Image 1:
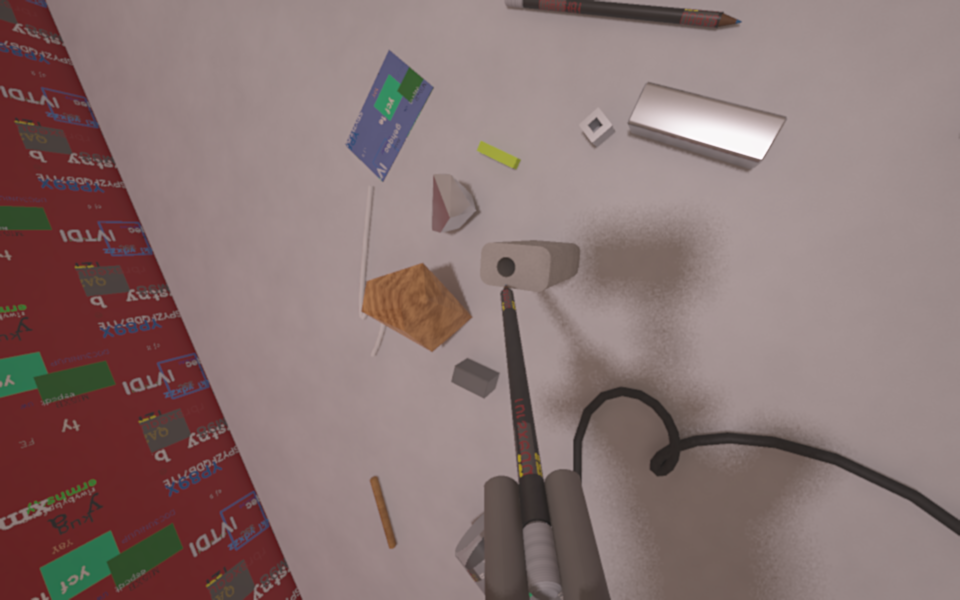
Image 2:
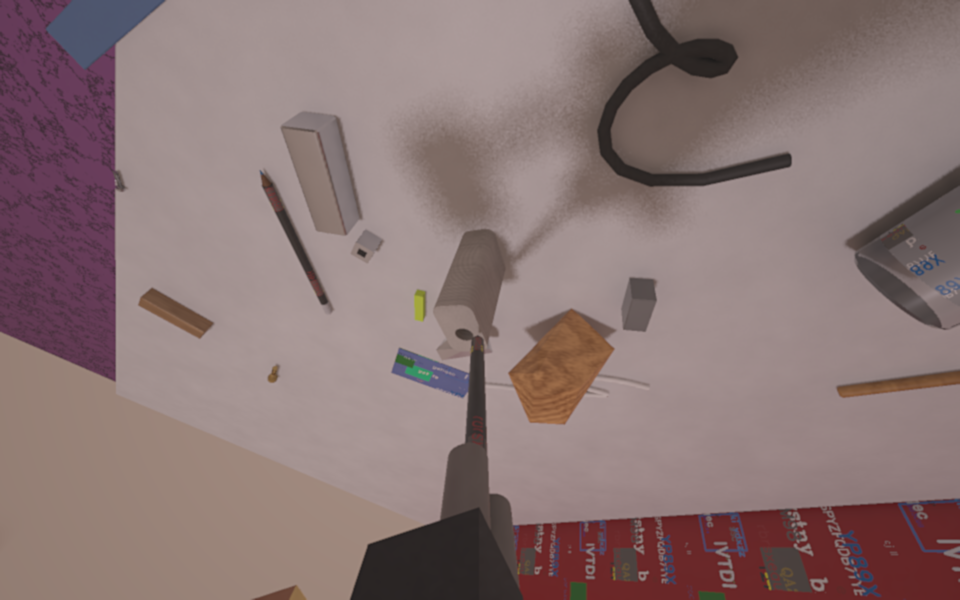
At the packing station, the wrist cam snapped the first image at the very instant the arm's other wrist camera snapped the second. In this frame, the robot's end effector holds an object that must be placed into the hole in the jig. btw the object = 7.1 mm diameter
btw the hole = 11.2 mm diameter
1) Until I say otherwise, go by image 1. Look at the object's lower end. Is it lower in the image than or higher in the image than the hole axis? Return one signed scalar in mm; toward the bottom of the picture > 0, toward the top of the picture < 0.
+9.3
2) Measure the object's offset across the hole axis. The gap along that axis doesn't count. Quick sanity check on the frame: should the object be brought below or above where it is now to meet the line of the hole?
Above
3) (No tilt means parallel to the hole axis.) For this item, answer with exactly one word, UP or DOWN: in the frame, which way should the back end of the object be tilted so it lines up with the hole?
UP
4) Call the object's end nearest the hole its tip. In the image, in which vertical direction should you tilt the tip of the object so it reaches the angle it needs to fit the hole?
Down
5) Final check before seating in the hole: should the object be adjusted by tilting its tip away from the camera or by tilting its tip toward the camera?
It should be adjusted by tilting its tip 20.5° toward the camera.
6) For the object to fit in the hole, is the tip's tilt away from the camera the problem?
Yes
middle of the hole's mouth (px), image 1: [505, 267]
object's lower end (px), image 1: [505, 284]
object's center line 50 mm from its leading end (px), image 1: [512, 340]
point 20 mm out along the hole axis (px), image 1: [490, 270]
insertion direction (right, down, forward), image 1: [0.46, -0.16, 0.88]
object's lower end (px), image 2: [477, 335]
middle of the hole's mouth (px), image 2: [464, 334]
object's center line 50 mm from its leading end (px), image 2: [477, 375]
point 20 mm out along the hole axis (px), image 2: [455, 362]
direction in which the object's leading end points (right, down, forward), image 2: [0.00, -0.25, 0.97]
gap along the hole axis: 2.1 mm
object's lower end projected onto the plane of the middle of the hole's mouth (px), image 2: [478, 332]
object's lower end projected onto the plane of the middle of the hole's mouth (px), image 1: [507, 284]
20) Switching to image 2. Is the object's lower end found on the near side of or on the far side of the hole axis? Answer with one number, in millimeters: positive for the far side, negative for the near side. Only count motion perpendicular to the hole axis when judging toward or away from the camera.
-5.6
